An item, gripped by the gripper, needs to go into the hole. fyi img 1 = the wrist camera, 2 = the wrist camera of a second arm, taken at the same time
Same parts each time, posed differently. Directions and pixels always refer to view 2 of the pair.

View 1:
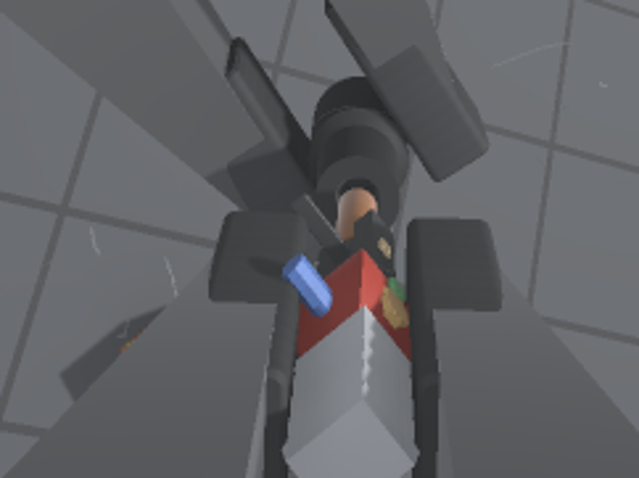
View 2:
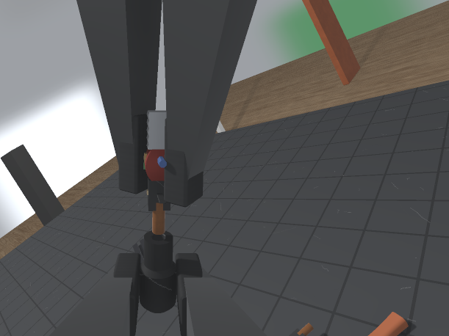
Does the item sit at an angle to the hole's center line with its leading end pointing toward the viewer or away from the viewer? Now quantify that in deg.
0 deg
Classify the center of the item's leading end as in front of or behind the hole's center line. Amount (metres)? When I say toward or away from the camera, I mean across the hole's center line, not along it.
0.0000 m
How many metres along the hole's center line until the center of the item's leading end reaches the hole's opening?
0.0019 m

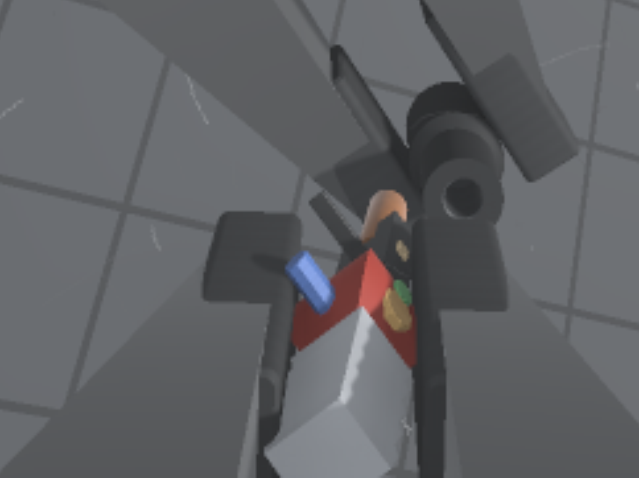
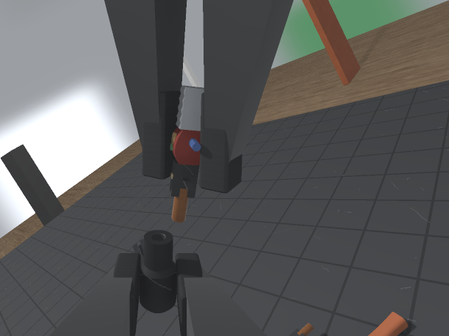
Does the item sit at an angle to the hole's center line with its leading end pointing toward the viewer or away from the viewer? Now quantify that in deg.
4 deg away
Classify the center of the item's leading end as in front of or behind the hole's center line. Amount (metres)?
0.0083 m in front
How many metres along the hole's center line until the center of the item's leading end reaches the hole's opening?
0.0108 m

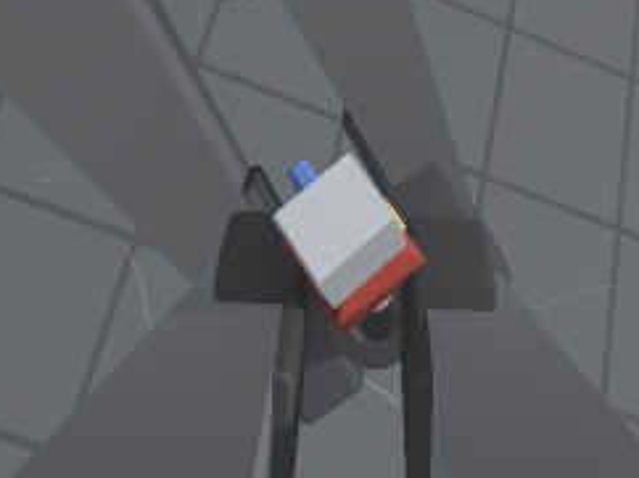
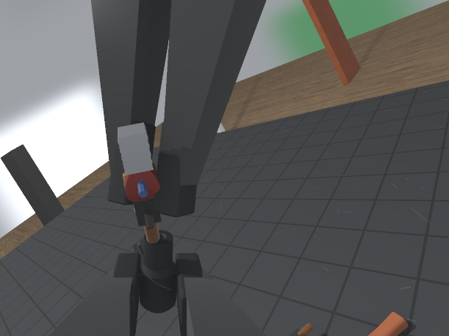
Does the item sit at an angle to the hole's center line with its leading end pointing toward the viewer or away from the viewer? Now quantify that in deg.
20 deg away
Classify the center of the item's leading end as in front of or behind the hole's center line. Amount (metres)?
0.0029 m in front
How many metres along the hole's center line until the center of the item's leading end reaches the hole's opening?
0.0010 m

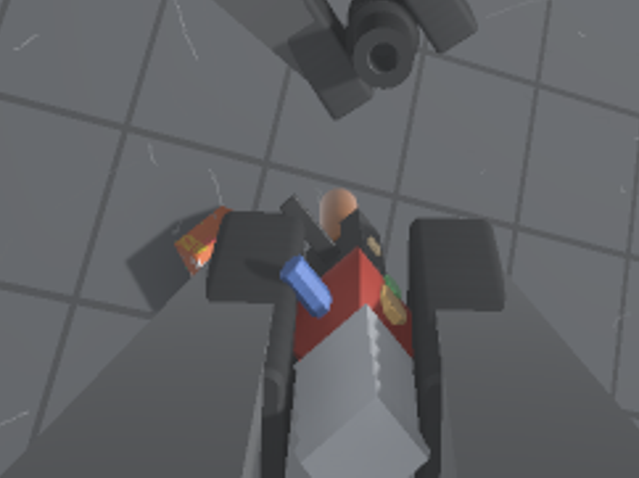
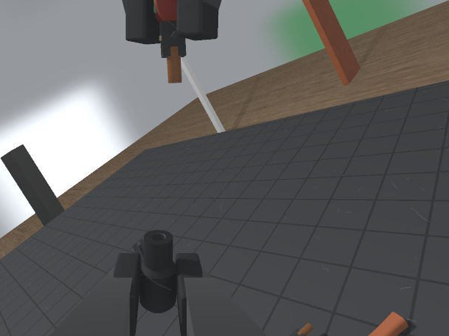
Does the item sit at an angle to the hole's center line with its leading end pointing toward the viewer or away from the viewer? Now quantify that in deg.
2 deg toward
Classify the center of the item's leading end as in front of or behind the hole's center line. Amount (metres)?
0.0035 m in front
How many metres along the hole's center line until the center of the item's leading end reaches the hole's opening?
0.0560 m

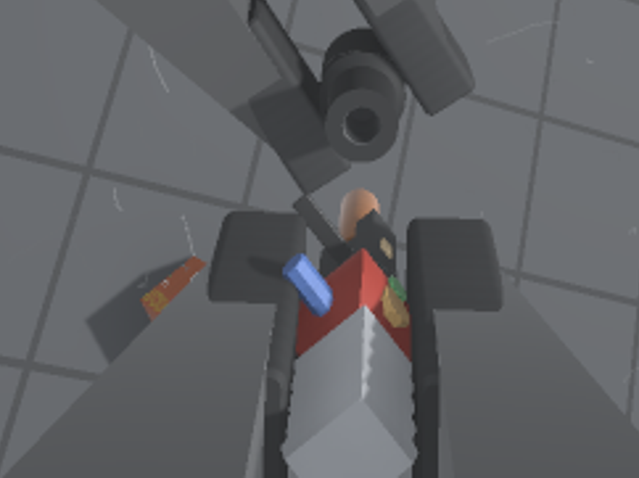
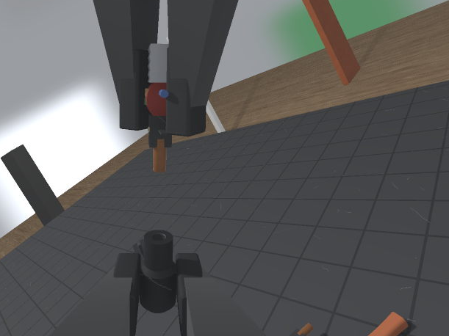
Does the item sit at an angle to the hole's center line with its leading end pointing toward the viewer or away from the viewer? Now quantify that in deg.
0 deg
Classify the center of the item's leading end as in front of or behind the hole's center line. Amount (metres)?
0.0001 m behind
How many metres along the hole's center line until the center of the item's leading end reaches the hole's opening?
0.0248 m

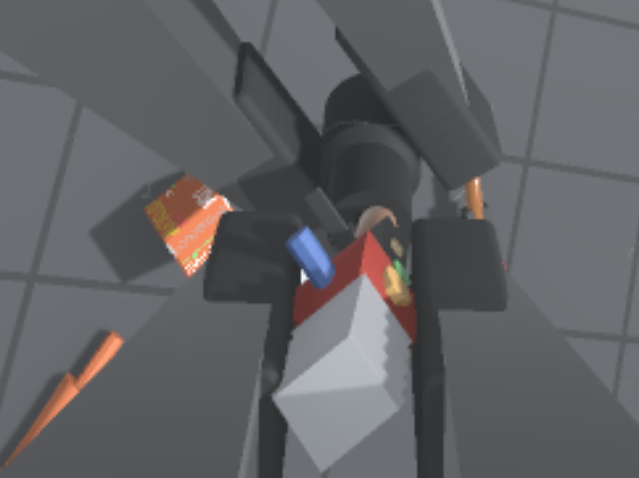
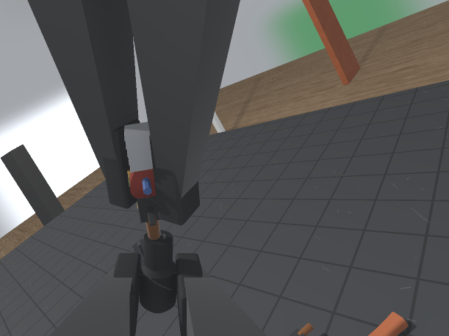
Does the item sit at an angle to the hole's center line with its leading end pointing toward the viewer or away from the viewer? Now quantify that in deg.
20 deg away
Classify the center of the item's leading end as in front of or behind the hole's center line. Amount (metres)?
0.0005 m in front
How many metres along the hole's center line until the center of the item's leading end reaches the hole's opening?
0.0009 m
